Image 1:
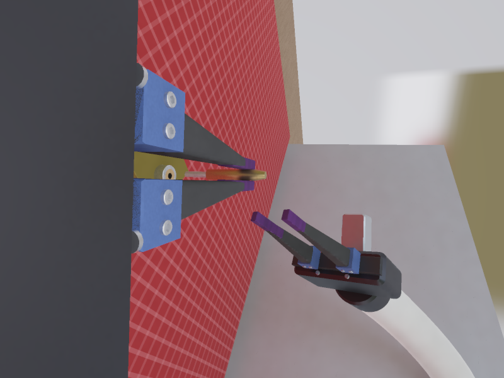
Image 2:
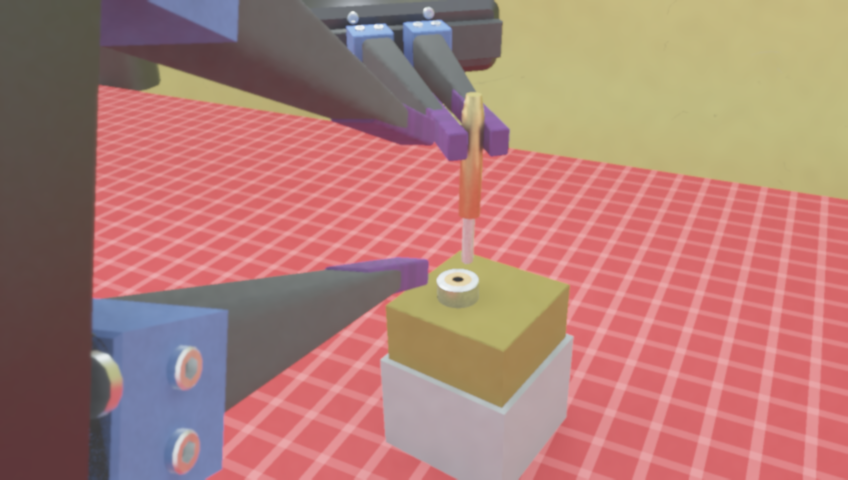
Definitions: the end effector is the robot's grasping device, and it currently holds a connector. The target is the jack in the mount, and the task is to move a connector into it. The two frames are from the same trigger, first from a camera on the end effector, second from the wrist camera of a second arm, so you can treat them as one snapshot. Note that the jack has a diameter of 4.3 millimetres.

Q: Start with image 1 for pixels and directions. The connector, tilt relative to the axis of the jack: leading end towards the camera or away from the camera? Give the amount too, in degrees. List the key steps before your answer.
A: If it were straight, the connector would be seen about 56° from end-on
It's seen about 56° from end-on
Its tail end leans 56 - 56 = 0°
Final answer: 0°
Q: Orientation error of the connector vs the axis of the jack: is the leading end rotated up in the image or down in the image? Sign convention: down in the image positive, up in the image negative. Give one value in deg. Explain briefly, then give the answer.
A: Leading end at (185, 174)
50 mm back along its center line: (252, 175)
If it were straight, that would be at (252, 177)
The difference has a component of 2.7 px up in the image
At about 1.56 px/mm, that's 2.7 / 1.56 = 1.7 mm
Its tail end leans asin(1.7 / 50) = 2° that way, so its leading end points down in the image
Final answer: 2
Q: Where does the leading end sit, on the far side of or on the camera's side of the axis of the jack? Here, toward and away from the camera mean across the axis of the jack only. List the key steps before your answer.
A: Image 1: leading end at (185, 174), jack at (169, 175)
Image 2: leading end at (467, 262), jack at (458, 279)
Let g be the gap along the axis, d the offset away from image 1's camera, and s the offset downward in image 1
s ≈ -1.8 mm
In image 1 it looks 10.5 mm out along the axis: 0.8 g + 0.6 d = 10.5
In image 2 it looks 5.9 mm out along the axis: 0.86 g - 0.49 d - 0.16 s = 5.9
Solving: g = 9.4 mm, d = 5.0 mm
Final answer: far side
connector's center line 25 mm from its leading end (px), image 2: (469, 195)
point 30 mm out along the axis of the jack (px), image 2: (457, 202)
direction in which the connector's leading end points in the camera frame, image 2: [-0.01, 0.89, 0.46]
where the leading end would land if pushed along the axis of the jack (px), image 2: (467, 285)
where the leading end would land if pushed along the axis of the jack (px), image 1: (174, 173)
